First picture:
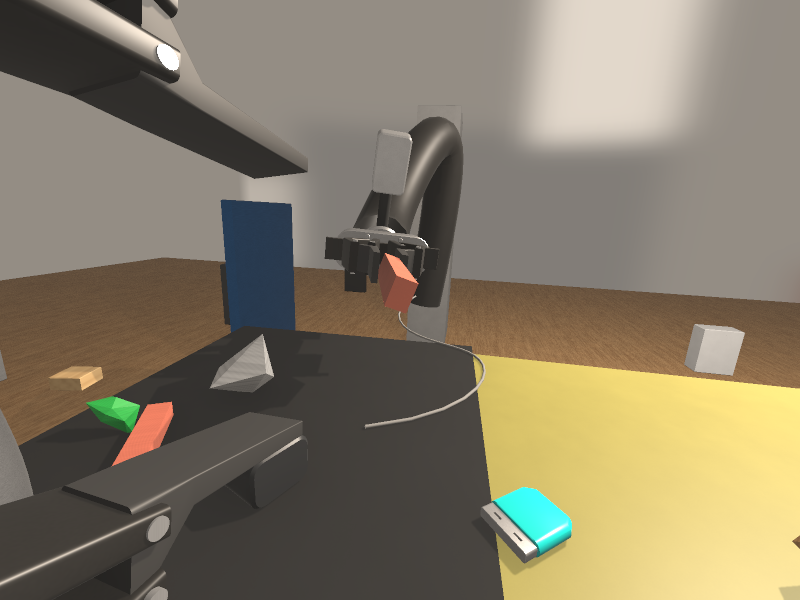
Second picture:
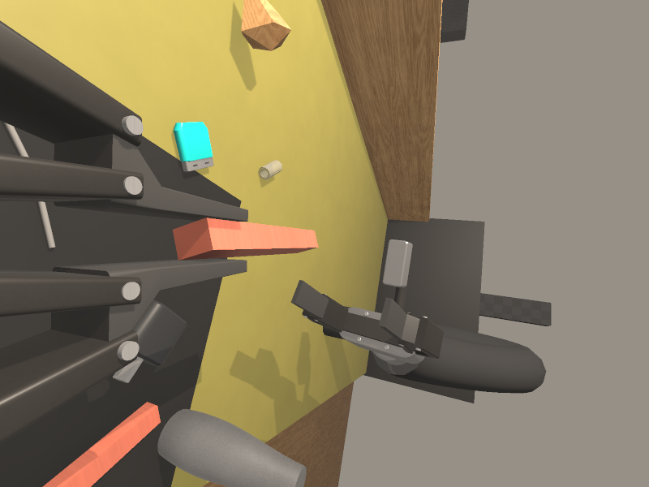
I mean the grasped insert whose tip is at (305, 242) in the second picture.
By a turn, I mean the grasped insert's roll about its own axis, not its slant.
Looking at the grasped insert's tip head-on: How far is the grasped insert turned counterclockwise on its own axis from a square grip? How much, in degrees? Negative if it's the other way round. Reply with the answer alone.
-15.4
